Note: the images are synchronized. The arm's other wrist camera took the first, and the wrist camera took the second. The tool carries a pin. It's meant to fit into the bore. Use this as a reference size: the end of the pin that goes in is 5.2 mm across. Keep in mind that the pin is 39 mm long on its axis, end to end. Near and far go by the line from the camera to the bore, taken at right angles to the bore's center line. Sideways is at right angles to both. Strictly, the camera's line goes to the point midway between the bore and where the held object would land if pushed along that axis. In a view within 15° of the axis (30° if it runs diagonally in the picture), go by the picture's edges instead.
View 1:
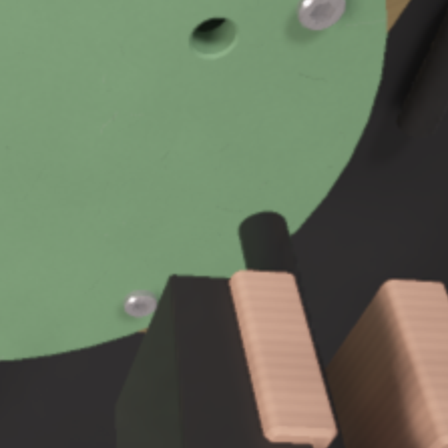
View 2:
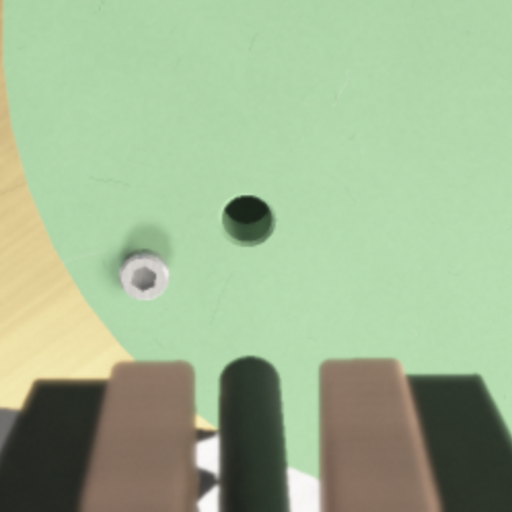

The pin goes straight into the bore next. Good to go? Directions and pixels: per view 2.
Yes. It's lined up and straight, so guide it straight in.
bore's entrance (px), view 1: (214, 38)
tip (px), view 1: (262, 227)
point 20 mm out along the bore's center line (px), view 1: (240, 141)
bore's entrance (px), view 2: (247, 220)
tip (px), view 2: (249, 383)
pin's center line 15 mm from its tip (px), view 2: (253, 497)
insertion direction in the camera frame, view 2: [0.00, -0.24, 0.97]
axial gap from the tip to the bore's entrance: 33.9 mm
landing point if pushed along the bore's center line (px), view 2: (246, 219)
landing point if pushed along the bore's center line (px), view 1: (214, 38)
